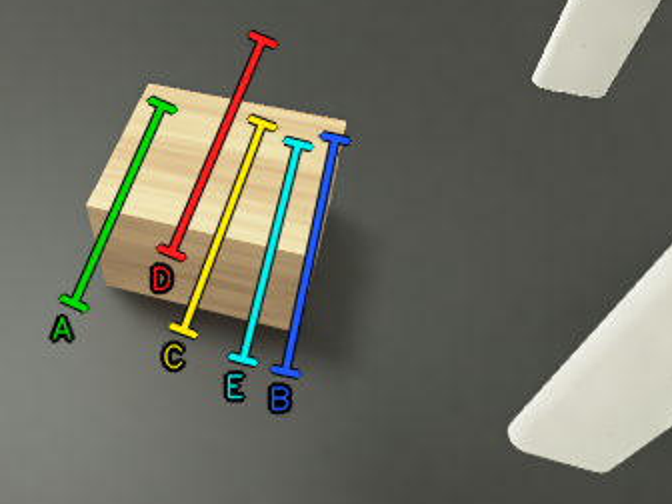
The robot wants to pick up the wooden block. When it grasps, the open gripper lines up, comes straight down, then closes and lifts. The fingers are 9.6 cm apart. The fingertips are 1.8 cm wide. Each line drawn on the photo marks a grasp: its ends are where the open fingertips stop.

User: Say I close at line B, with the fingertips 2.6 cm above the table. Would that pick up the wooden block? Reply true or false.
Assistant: true
